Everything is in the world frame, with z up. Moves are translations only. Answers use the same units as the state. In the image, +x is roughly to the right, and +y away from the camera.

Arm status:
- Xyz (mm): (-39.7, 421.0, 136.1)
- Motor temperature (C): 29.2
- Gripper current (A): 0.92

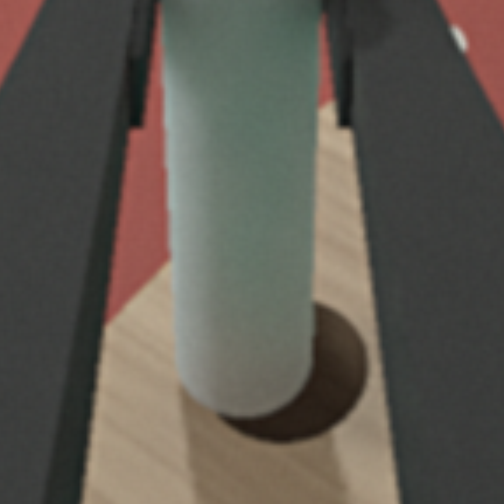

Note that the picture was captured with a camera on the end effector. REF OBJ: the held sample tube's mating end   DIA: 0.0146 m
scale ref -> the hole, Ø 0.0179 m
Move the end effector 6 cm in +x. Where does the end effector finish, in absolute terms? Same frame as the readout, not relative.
(20.3, 421.0, 136.1)

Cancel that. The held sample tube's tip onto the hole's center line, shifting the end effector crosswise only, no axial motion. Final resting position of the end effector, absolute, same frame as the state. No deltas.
(-35.3, 420.1, 136.1)

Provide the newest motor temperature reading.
29.2 C
